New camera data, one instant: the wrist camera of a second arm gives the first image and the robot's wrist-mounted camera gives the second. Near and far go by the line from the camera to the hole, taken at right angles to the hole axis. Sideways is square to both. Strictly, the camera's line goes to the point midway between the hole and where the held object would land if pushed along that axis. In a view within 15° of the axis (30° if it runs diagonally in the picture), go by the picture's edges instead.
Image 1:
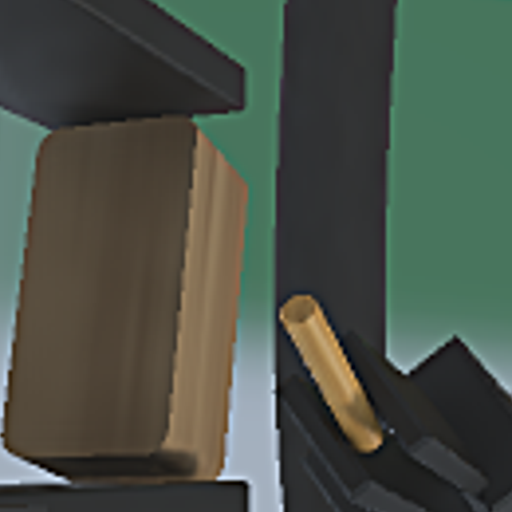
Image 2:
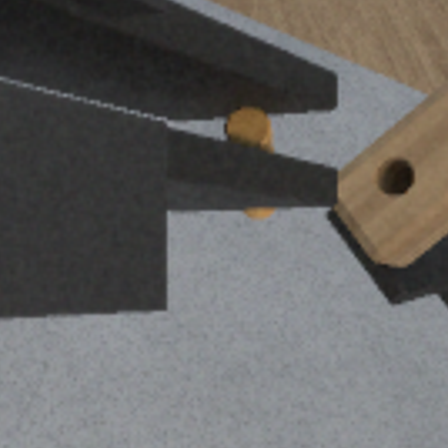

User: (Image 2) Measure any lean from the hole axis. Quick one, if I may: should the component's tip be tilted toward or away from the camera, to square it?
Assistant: Toward
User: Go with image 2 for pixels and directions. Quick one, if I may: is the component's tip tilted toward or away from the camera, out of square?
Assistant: Away
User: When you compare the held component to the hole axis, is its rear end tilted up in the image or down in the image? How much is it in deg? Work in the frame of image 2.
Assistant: Up, 16°
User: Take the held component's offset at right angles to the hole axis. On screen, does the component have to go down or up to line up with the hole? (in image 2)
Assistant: Up
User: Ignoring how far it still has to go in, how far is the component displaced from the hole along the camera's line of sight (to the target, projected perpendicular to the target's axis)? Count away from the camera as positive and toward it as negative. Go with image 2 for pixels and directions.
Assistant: +5.5 mm
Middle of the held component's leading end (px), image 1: (297, 308)
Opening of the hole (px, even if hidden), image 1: (161, 290)
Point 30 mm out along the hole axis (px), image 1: (259, 370)
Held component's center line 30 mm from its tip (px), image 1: (365, 434)
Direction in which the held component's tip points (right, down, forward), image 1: [-0.36, -0.59, -0.73]
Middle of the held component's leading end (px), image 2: (258, 201)
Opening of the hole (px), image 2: (393, 176)
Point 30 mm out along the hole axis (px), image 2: (340, 151)
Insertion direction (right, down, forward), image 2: [0.32, 0.06, 0.95]
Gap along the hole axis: 39.6 mm
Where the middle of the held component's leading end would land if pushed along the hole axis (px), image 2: (343, 225)
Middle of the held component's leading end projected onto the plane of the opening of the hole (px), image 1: (179, 188)
